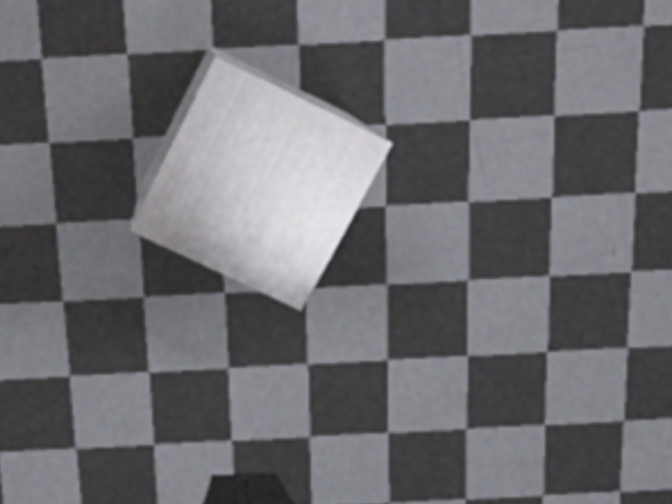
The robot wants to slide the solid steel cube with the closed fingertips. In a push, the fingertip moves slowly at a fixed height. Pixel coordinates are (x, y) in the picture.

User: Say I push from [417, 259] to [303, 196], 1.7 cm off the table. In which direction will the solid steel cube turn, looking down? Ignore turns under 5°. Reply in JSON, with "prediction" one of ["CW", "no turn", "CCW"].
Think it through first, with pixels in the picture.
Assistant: In the picture, it goes mostly left.
The center of mass is at [250, 165].
The push's line passes through the center of mass.
Pushing left, through the center of mass, slides it with almost no turn.
Answer: {"prediction": "no turn"}
